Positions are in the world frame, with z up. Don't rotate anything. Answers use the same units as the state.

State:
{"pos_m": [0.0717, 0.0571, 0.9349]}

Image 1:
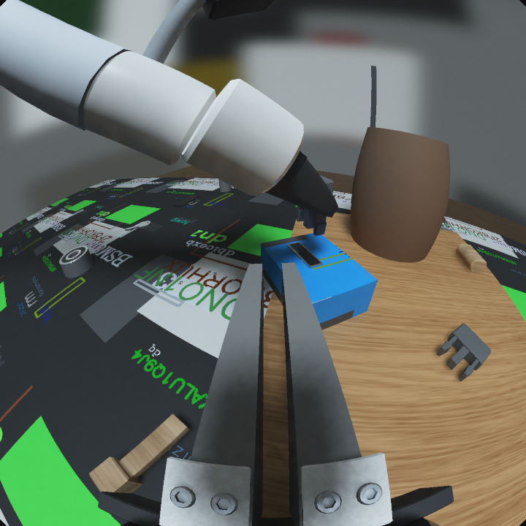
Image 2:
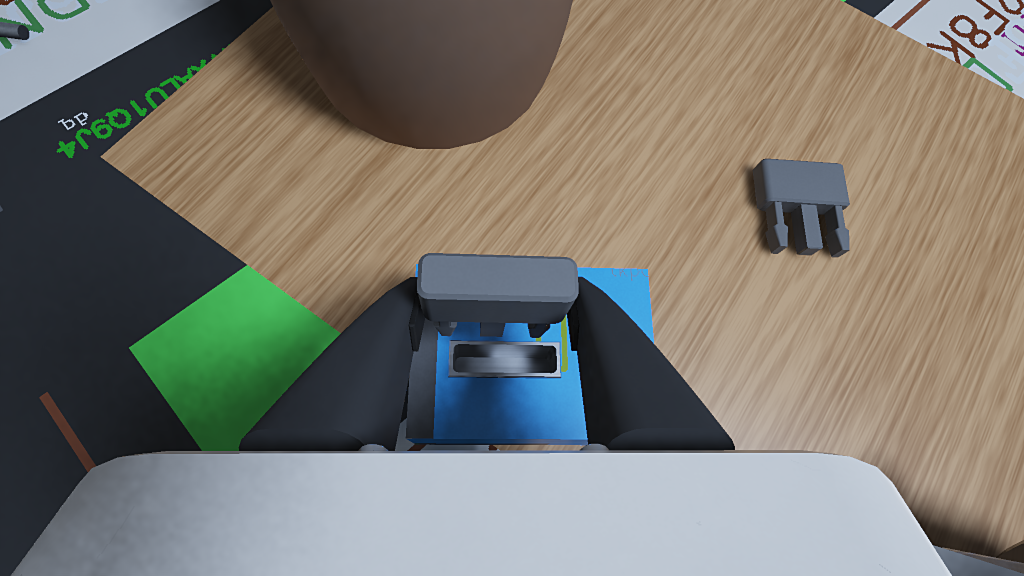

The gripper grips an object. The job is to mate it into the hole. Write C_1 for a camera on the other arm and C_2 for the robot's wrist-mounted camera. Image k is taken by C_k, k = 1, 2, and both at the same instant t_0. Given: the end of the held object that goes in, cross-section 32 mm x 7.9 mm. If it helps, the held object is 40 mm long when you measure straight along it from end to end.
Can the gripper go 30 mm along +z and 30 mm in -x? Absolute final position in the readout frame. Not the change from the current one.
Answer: [0.0417, 0.0571, 0.9649]
